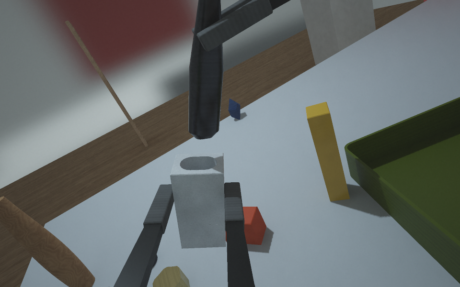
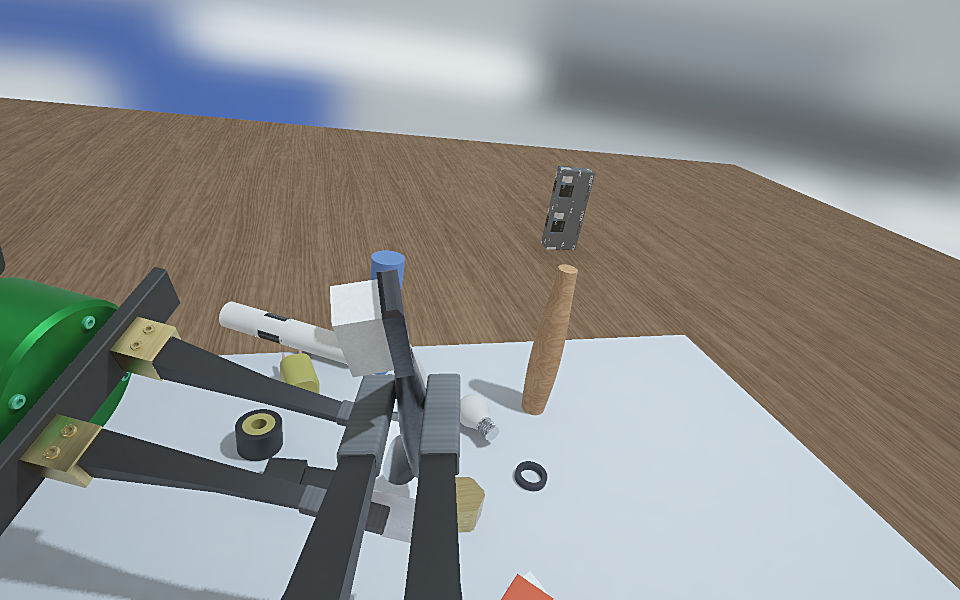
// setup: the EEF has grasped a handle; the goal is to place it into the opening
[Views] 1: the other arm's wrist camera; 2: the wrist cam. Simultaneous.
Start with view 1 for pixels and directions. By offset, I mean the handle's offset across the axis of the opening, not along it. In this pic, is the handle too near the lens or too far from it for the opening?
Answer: Too far

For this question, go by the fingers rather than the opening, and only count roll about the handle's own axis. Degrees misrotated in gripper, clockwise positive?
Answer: -11°

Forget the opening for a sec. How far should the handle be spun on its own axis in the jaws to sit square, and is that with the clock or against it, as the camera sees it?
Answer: 11 degrees with the clock

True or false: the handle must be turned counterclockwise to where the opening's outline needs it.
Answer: False

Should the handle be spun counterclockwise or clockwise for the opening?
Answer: Clockwise

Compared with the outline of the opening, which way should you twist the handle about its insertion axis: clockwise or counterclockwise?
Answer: Twist it clockwise.

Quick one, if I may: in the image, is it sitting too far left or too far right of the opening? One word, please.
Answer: right

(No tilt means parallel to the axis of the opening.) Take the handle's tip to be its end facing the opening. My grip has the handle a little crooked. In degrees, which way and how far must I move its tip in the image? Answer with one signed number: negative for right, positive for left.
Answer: -6°

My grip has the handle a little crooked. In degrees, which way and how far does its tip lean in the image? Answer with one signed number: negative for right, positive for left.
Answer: 6°
